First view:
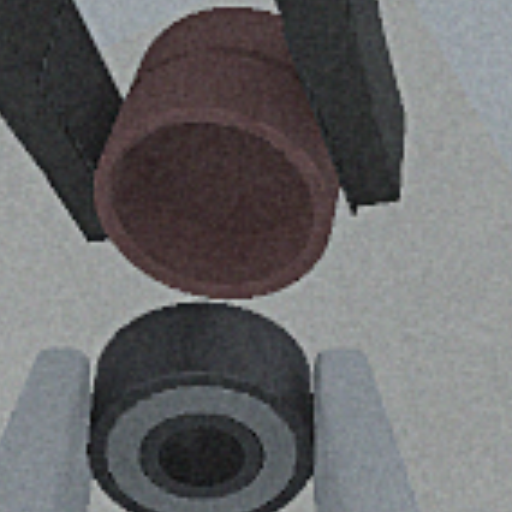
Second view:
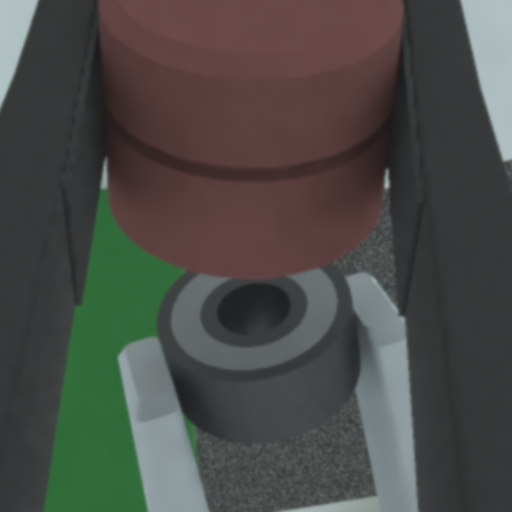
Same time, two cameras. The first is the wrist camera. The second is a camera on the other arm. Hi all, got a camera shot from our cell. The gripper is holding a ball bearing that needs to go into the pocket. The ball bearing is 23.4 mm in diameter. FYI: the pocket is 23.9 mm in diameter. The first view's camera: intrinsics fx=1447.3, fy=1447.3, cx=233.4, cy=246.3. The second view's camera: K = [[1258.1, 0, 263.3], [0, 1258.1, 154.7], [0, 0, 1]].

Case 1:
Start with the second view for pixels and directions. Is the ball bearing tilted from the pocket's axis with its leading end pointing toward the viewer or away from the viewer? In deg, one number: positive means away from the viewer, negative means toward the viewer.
-1.4
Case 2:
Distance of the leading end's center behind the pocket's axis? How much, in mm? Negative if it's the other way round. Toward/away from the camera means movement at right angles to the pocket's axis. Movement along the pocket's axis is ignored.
6.8
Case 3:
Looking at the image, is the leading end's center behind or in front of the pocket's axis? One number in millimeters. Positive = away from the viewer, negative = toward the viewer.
6.8
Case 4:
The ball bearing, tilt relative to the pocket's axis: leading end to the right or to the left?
Left
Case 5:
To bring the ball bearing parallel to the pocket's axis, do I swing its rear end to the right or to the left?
Left
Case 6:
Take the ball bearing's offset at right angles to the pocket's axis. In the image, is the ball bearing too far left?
No
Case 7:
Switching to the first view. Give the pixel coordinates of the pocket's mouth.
(211, 210)
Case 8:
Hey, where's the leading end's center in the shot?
(203, 384)
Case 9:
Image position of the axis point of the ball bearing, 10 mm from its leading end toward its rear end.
(201, 452)
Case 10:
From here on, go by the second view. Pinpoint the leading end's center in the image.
(253, 308)
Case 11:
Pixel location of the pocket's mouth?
(245, 192)
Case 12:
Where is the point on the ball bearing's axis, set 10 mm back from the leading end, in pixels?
(265, 367)
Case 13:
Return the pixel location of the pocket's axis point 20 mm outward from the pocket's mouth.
(241, 334)
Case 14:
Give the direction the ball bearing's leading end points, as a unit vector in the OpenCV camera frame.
[-0.14, -0.80, -0.58]
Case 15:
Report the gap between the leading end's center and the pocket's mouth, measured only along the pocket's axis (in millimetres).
22.0 mm
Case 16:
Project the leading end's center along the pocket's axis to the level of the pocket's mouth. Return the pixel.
(259, 155)
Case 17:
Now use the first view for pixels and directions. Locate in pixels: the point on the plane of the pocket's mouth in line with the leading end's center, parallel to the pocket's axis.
(238, 253)
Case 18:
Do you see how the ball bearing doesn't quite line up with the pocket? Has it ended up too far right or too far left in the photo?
It's ended up too far right.
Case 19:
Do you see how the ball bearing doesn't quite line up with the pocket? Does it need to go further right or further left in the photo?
It needs to go further left.
